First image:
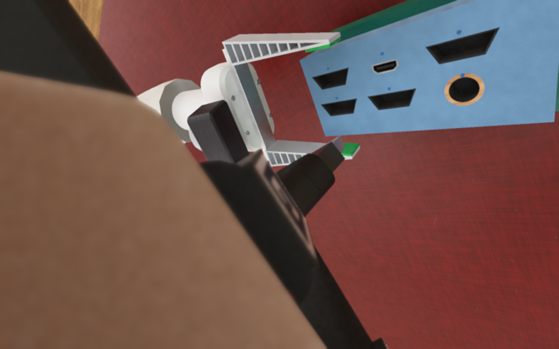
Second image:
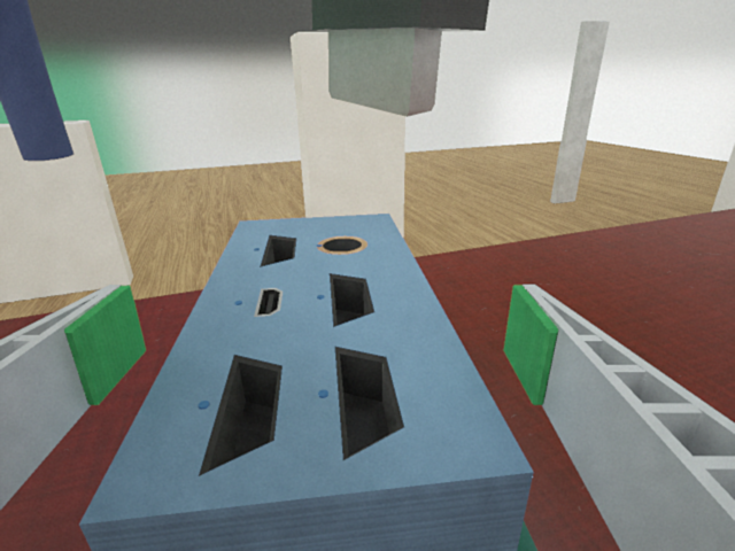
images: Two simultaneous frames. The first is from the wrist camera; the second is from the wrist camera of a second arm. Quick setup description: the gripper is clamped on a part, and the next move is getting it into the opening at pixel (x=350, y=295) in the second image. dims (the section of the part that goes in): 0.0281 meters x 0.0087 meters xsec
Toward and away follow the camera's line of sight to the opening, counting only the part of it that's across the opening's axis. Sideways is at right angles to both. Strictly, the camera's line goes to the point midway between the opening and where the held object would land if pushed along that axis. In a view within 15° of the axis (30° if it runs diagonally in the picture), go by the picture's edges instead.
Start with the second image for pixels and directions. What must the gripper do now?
Tilt the part's rear end 3° left and 4° away from the camera, pivoting on its tip. Turn it 24° clockwise, as seen from its rear end. Move the part 8 mm left and 20 mm away from the camera. Then guide it straight in.
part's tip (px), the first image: x=330, y=148
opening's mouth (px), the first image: x=391, y=100
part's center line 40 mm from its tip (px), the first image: x=291, y=188
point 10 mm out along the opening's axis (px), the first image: x=386, y=107
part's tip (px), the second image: x=383, y=105
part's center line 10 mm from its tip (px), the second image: x=386, y=44
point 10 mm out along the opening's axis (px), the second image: x=349, y=262
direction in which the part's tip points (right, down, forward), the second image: [-0.03, 0.88, 0.48]
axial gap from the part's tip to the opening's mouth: 50 mm
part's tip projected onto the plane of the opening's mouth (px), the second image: x=384, y=333
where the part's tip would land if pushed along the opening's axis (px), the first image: x=365, y=113

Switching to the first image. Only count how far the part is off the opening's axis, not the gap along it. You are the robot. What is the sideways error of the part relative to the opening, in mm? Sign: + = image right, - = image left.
-8 mm
